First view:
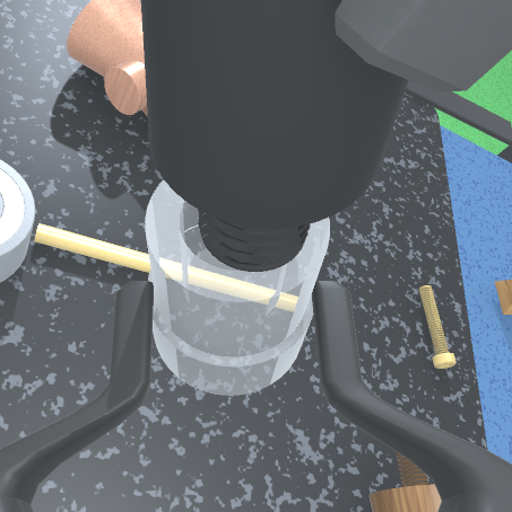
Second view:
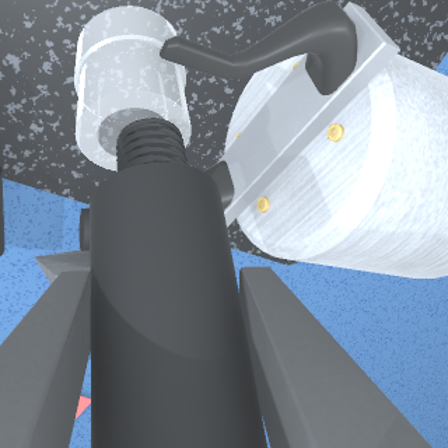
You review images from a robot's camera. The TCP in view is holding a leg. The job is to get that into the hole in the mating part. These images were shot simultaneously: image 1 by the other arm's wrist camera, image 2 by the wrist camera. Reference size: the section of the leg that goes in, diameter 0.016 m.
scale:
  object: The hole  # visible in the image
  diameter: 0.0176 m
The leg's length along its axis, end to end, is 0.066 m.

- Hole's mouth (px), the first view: (237, 220)
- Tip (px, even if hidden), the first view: (253, 228)
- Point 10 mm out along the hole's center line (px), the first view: (241, 176)
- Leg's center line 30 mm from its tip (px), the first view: (277, 47)
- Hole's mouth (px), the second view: (134, 135)
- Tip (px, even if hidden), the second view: (149, 140)
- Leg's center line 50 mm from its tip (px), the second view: (172, 377)
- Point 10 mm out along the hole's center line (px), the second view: (136, 166)
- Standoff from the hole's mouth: 2 mm
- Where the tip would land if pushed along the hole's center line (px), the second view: (149, 133)
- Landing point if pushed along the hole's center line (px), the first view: (251, 237)

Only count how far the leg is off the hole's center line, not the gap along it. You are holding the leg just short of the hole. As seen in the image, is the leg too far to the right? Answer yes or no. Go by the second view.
Yes

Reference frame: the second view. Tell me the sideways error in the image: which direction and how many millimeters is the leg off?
Right, 4 mm
